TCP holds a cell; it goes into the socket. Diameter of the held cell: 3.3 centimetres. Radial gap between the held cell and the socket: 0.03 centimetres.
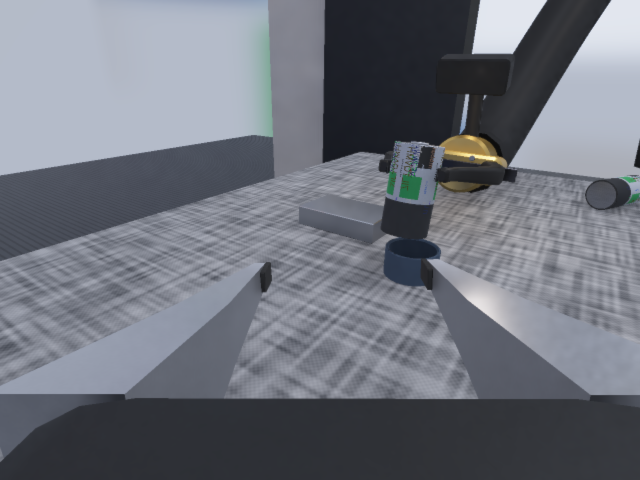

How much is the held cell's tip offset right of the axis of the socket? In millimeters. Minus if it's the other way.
-7.7

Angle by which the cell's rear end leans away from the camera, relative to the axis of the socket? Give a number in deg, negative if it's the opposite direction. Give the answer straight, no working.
8

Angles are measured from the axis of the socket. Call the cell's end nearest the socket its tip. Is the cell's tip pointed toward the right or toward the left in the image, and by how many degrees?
Toward the left, 4°

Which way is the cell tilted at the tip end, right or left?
Left

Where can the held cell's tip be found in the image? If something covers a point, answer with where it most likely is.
(403, 232)

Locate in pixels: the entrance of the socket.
(412, 247)

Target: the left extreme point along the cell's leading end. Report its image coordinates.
(380, 228)

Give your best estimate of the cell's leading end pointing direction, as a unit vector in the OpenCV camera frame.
[-0.11, 0.95, 0.29]

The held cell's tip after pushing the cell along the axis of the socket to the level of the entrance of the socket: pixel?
(402, 245)
